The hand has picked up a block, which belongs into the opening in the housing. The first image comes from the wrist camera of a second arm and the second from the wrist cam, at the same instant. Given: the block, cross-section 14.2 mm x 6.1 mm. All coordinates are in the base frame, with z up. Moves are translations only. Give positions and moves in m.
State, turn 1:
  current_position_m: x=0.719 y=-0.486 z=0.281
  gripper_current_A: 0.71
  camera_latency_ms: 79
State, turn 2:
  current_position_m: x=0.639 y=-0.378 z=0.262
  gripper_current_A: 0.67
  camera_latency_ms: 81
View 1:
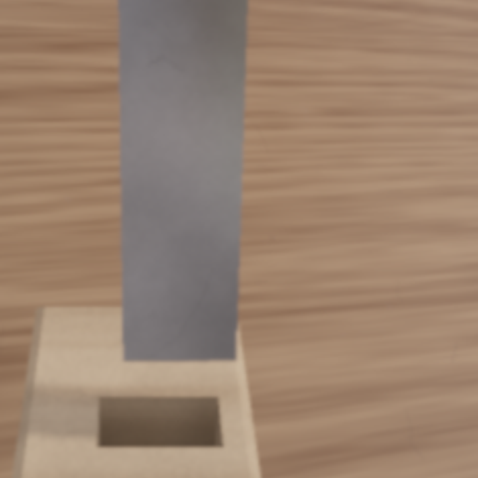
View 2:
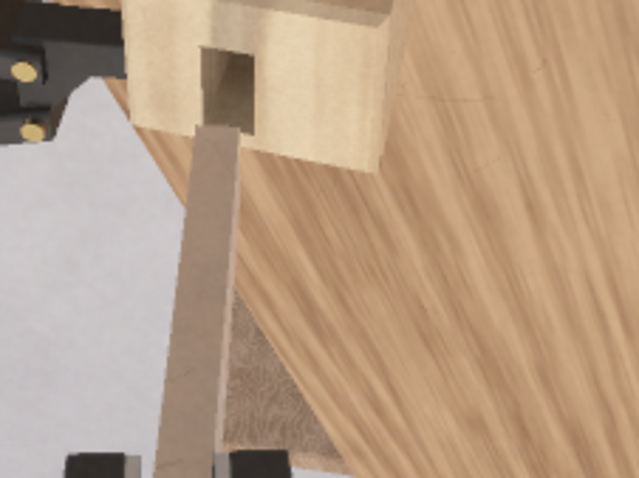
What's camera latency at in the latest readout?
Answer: 81 ms
